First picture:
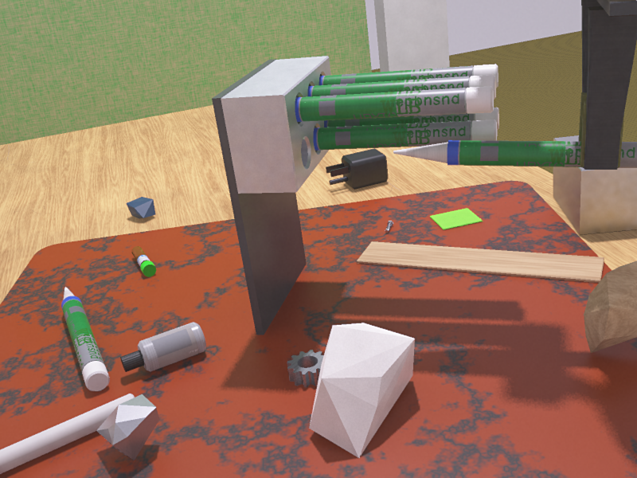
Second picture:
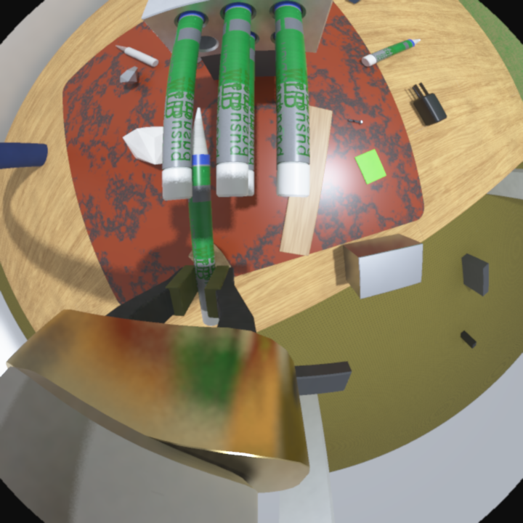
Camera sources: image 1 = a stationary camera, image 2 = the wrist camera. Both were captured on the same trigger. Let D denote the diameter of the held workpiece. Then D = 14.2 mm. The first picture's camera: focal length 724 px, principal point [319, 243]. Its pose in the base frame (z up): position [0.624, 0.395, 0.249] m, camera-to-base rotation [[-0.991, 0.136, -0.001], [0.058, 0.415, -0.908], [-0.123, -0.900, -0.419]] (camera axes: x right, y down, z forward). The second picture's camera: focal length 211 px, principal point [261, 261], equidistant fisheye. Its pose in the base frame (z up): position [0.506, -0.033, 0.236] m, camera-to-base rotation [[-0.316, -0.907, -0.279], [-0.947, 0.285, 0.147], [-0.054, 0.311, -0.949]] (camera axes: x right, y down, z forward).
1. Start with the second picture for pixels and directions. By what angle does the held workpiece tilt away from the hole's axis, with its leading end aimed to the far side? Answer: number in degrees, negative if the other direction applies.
-3

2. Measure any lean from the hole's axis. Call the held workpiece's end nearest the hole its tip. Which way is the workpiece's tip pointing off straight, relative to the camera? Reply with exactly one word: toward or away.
toward

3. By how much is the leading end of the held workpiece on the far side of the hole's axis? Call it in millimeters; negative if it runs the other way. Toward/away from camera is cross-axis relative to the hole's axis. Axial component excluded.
1

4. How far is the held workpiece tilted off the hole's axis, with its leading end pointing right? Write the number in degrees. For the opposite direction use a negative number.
-1
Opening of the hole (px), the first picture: [306, 152]
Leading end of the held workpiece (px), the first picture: [393, 152]
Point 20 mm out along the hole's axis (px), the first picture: [338, 151]
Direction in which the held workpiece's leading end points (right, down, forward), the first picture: [-0.96, -0.04, 0.27]
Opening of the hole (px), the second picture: [203, 44]
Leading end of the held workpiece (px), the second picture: [198, 108]
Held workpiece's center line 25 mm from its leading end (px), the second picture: [198, 145]
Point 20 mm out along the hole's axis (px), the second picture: [201, 65]
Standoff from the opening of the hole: 53 mm
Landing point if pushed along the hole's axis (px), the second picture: [204, 45]
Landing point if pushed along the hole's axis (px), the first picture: [306, 155]
